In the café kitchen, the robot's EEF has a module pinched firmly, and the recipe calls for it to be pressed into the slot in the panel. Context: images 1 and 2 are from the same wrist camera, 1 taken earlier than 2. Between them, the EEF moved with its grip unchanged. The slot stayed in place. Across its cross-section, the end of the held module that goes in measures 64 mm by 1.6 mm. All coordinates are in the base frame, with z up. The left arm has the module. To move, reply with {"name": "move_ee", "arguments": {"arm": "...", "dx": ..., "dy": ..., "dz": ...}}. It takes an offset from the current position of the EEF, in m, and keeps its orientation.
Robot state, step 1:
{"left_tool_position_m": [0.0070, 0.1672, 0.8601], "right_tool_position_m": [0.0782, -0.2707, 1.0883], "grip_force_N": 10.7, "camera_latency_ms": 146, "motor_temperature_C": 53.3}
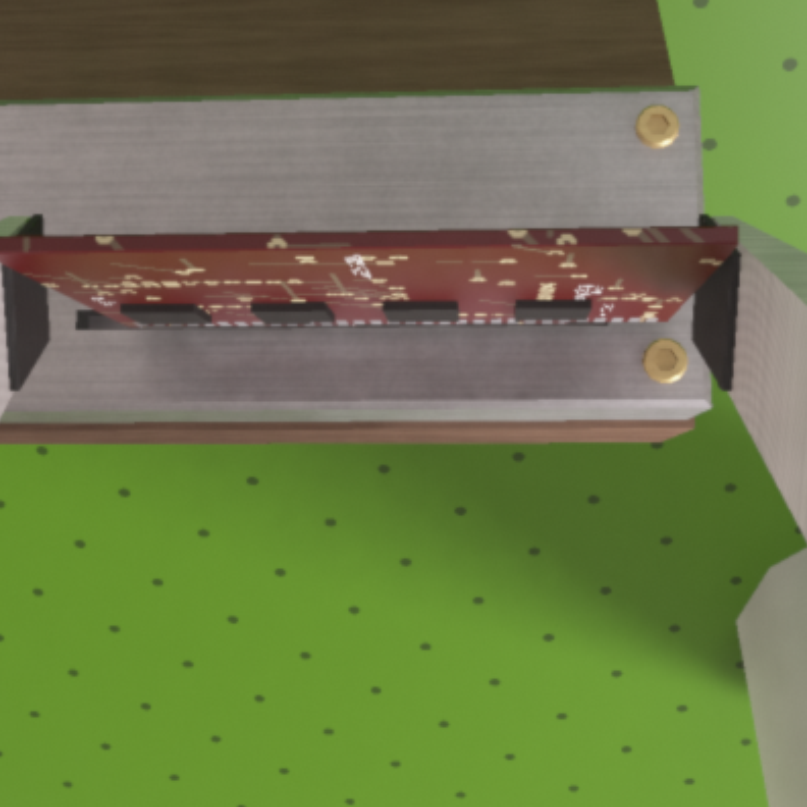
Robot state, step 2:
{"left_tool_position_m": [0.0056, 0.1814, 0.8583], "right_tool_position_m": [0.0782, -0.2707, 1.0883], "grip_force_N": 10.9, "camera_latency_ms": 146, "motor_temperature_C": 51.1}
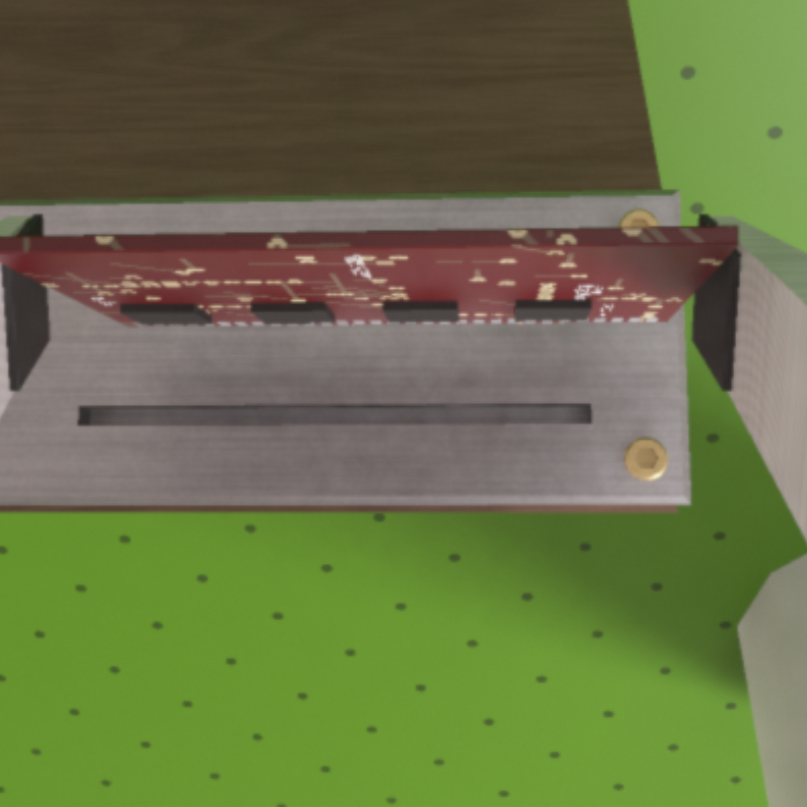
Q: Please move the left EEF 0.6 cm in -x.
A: {"name": "move_ee", "arguments": {"arm": "left", "dx": -0.0060, "dy": 0.0000, "dz": 0.0000}}
